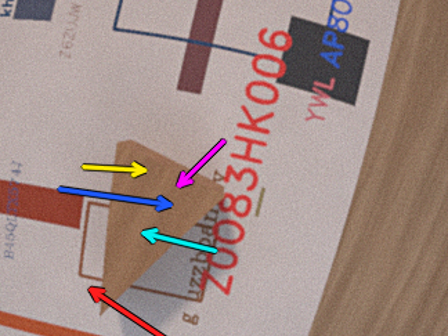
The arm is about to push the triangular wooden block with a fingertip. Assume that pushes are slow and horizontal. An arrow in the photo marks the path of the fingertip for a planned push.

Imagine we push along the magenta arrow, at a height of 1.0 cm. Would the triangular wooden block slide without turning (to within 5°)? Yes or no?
Yes
